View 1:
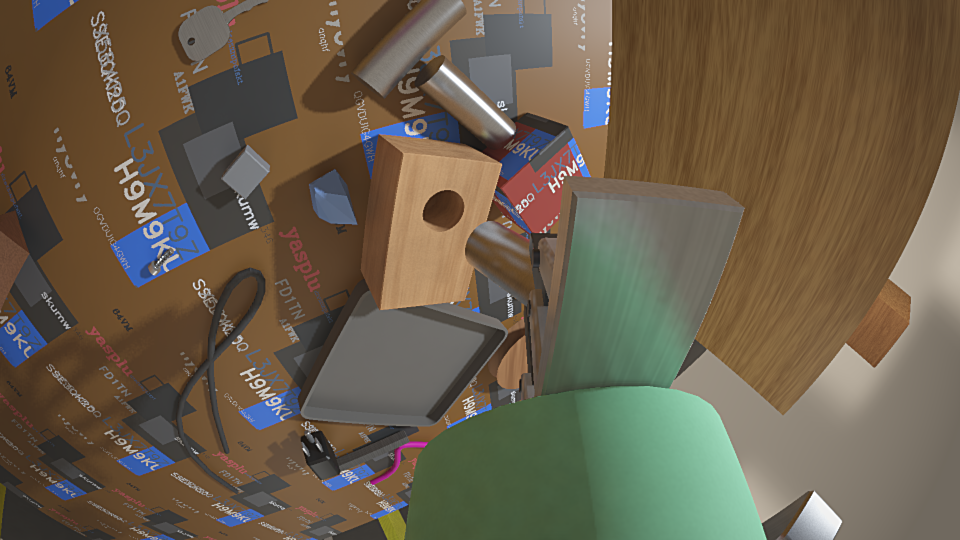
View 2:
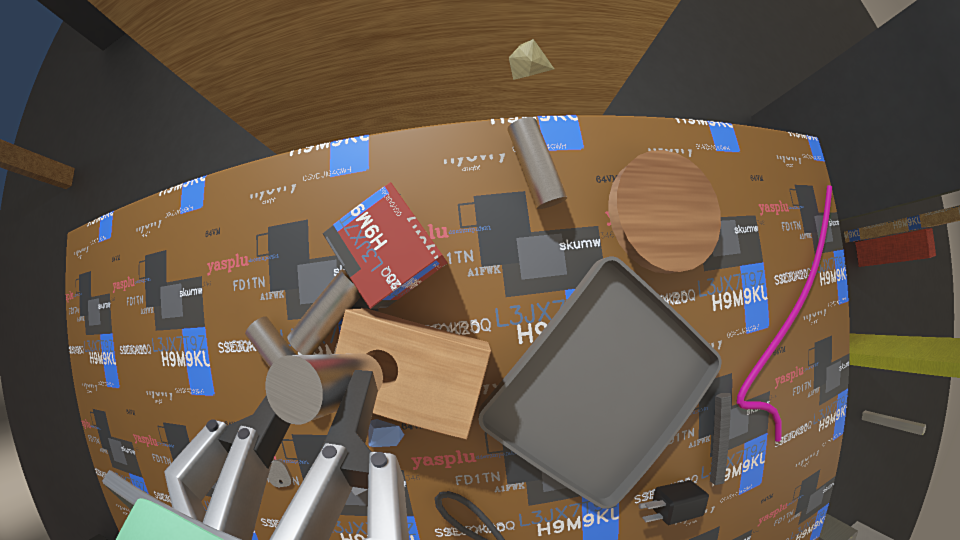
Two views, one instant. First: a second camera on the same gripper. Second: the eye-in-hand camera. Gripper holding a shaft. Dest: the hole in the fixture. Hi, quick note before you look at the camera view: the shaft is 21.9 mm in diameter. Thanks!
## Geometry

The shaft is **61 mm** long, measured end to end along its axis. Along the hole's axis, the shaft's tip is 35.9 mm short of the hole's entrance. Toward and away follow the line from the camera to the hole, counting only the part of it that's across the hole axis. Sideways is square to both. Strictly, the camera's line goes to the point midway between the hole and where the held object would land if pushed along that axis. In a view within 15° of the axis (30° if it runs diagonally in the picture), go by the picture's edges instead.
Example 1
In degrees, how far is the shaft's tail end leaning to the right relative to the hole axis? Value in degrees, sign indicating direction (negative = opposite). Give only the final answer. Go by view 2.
-3

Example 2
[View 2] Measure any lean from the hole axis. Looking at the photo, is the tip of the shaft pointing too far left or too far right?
It's pointing too far right.

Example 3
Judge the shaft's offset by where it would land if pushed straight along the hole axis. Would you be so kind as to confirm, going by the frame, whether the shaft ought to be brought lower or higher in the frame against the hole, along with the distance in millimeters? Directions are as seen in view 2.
Lower, 3.4 mm

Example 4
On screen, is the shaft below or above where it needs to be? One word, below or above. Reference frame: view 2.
above

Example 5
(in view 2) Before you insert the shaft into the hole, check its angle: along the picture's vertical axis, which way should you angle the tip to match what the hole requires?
Up

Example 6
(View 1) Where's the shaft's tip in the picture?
[486, 244]

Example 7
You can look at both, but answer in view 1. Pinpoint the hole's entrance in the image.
[443, 211]

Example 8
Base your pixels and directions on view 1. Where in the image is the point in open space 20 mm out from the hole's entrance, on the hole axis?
[462, 228]

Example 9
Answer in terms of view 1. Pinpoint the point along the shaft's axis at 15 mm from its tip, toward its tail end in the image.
[508, 259]

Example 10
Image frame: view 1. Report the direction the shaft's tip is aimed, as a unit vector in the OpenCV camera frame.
[-0.61, -0.44, 0.66]

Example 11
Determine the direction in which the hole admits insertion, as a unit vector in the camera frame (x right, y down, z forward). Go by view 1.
[-0.51, -0.53, 0.68]

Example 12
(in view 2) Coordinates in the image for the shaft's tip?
[360, 376]

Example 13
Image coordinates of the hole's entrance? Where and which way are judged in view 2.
[378, 369]

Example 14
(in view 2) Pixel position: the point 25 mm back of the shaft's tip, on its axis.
[339, 381]

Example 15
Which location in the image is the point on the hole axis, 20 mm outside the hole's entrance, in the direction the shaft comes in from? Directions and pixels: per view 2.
[368, 376]

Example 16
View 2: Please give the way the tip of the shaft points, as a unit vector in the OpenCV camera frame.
[0.02, 0.19, 0.98]

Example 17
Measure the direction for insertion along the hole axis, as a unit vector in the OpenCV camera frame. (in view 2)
[-0.04, 0.07, 1.00]

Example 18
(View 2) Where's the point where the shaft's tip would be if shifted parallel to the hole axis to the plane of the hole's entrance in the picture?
[380, 363]

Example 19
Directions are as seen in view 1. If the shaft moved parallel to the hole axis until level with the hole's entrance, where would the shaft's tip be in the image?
[450, 211]
